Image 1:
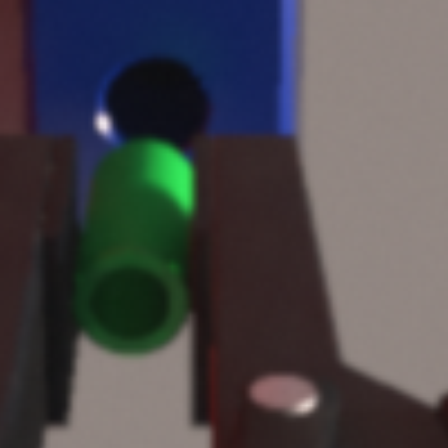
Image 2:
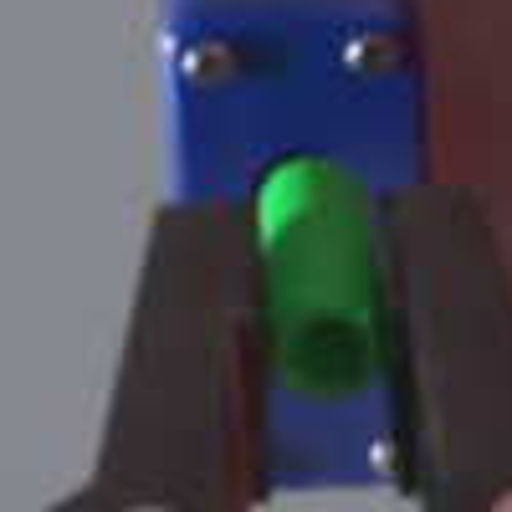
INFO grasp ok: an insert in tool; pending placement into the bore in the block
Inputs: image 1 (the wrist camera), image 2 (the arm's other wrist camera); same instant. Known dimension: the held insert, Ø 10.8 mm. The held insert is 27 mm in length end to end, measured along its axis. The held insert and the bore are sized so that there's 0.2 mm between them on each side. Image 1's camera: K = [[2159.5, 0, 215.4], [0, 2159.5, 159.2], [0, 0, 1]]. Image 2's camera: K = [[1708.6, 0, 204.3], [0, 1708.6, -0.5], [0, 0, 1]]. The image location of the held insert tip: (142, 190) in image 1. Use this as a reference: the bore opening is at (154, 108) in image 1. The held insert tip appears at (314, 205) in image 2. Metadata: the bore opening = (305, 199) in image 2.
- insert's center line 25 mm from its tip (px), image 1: (131, 293)
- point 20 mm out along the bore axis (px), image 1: (149, 186)
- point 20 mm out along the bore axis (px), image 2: (309, 288)
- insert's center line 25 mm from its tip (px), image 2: (324, 339)
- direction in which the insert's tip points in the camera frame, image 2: [0.02, -0.37, 0.93]
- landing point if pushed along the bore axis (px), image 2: (311, 160)
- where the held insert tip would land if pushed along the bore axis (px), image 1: (145, 148)
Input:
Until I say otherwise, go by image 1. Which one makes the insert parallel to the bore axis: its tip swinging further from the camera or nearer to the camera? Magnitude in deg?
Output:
nearer, 2 degrees
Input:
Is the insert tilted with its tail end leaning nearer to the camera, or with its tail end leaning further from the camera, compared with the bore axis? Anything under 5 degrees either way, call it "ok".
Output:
ok
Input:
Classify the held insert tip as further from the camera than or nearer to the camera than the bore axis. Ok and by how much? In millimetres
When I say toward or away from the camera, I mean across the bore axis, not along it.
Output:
further, 4.6 mm
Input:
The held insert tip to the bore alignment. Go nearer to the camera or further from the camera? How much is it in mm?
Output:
nearer, 4.6 mm
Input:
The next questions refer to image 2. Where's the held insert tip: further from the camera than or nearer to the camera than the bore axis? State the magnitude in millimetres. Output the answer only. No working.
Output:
nearer, 4.6 mm
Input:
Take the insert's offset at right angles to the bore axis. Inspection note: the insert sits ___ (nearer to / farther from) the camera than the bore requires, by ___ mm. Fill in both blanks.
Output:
Nearer to, 4.6 mm
